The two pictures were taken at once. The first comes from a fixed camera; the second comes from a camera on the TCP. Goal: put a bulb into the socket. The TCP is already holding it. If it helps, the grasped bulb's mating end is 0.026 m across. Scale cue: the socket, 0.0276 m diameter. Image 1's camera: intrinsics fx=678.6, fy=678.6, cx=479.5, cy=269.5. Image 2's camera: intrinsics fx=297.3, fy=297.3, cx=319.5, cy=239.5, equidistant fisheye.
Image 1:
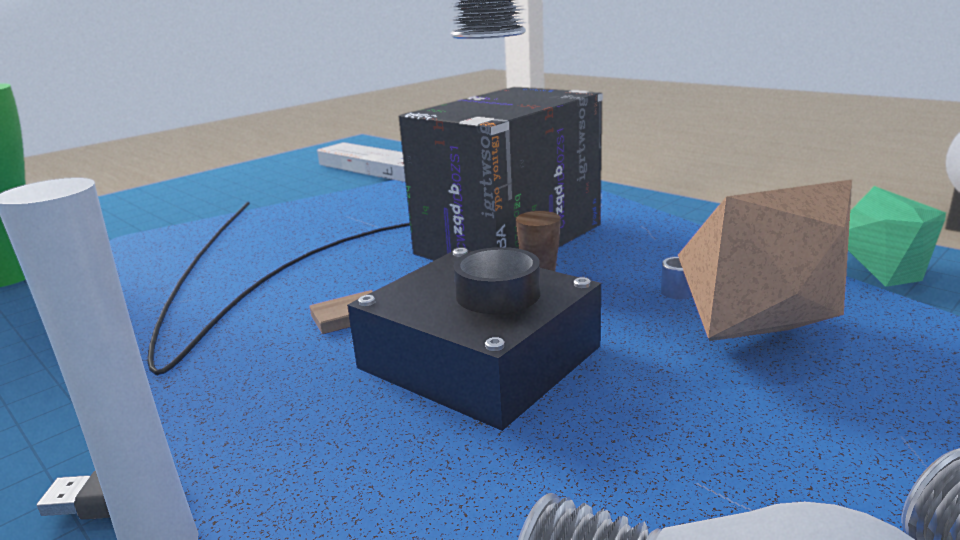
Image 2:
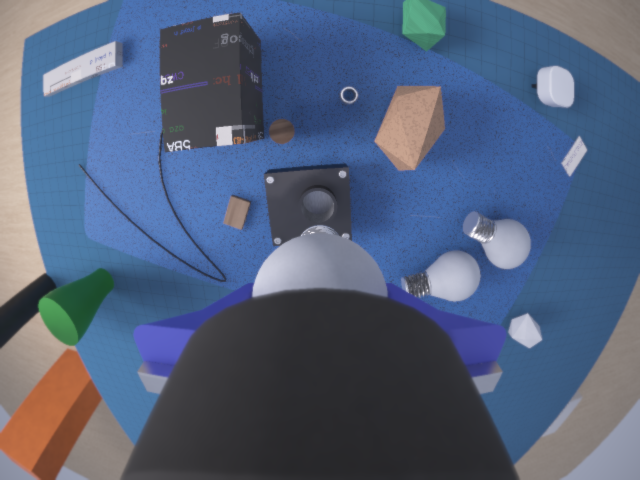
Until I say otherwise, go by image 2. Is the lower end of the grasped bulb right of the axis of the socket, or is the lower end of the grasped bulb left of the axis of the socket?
Right
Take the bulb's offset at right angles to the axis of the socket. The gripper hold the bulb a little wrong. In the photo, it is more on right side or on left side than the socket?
Right side
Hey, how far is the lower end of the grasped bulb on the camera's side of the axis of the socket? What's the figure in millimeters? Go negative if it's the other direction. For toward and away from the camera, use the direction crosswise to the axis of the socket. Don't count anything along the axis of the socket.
0
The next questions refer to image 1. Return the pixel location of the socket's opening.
[496, 263]
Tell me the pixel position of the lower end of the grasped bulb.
[488, 35]
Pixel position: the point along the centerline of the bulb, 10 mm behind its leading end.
[486, 3]
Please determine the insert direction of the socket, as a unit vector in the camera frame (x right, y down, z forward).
[0.06, 0.91, 0.40]
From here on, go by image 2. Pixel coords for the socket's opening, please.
[317, 207]
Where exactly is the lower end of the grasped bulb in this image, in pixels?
[319, 245]
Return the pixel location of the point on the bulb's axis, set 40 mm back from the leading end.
[319, 279]
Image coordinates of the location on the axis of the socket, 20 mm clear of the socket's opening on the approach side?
[317, 213]
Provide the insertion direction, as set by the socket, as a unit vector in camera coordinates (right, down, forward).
[0.00, -0.37, 0.93]
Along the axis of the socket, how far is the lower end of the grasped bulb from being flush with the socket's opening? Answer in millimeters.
82 mm
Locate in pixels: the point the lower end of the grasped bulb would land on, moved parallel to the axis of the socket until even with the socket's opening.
[319, 207]
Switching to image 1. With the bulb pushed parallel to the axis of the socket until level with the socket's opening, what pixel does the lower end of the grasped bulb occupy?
[499, 264]
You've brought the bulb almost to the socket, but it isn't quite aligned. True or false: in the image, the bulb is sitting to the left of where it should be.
False
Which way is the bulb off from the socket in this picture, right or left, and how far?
Right, 1 mm
